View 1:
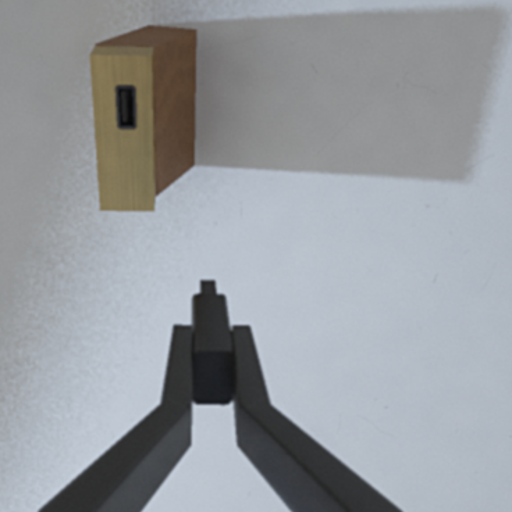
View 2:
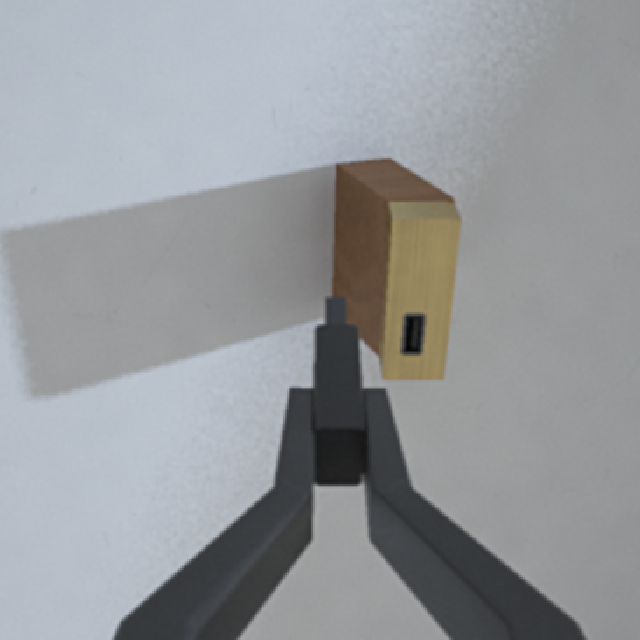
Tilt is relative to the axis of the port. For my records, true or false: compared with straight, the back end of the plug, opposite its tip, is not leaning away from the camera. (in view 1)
True
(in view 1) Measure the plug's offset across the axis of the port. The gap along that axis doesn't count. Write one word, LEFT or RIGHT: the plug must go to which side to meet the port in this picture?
LEFT
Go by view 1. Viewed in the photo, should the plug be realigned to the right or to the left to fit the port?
Left
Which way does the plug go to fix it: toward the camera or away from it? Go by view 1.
Toward the camera, 34 mm.
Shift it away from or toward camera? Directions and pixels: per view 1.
Toward
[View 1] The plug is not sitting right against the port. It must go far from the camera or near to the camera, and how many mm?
Near to the camera, by 34 mm.
